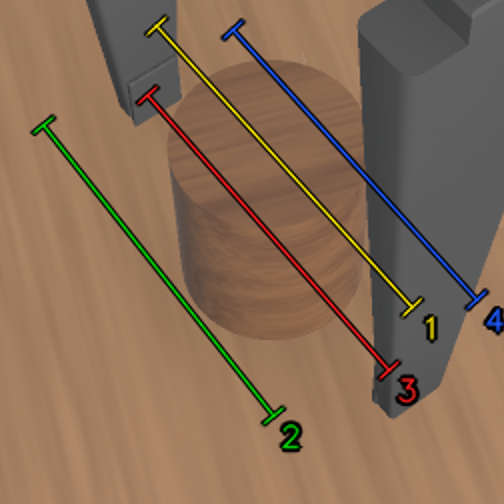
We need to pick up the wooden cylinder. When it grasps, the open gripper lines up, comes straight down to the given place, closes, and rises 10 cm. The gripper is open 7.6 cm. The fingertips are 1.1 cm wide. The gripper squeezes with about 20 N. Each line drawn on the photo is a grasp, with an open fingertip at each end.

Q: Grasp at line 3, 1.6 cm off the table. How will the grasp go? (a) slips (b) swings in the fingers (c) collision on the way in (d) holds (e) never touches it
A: d
